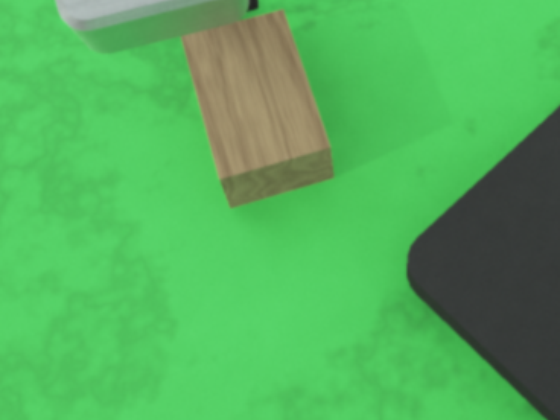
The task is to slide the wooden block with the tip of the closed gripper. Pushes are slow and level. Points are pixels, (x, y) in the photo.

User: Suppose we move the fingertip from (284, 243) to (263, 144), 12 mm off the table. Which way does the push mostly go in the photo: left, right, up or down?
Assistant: up

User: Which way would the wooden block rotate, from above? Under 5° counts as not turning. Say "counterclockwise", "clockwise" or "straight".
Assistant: straight
